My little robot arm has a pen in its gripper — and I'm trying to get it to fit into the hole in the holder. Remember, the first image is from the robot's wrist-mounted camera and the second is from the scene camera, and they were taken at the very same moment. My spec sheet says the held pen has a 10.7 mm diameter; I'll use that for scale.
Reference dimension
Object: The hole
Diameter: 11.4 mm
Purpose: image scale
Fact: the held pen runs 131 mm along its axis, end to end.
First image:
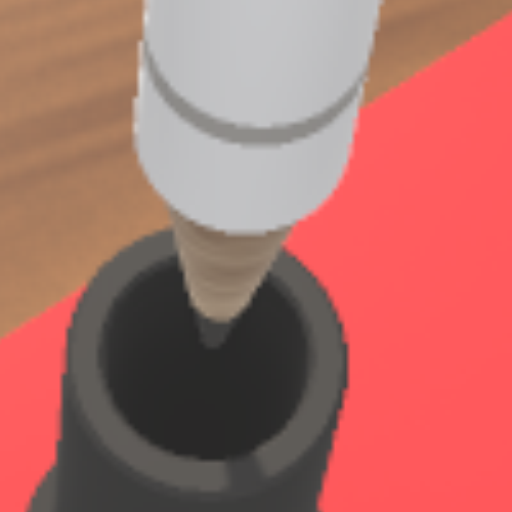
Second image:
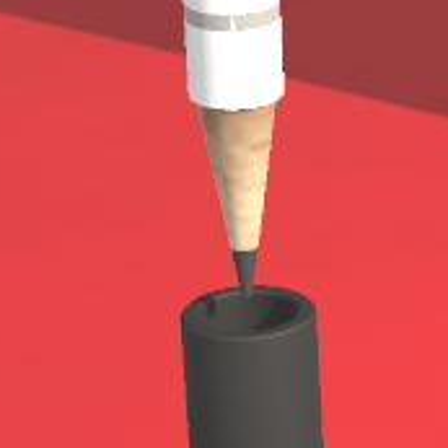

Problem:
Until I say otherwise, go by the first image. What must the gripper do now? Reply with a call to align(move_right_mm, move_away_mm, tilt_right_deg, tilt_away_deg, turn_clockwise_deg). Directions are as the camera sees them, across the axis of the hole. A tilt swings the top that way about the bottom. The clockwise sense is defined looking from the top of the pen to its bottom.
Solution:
align(-0.1, -0.1, 0, 0, 0)
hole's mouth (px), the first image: (207, 355)
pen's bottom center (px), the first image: (212, 339)
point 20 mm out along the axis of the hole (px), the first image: (232, 196)
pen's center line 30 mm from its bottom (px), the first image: (250, 81)
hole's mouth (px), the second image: (248, 310)
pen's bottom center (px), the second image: (246, 295)
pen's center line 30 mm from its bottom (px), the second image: (234, 50)
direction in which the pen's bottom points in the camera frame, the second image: [0.00, 0.92, 0.40]
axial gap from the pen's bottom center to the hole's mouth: 2.0 mm
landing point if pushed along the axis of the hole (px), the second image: (247, 311)
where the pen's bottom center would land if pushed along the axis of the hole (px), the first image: (210, 353)
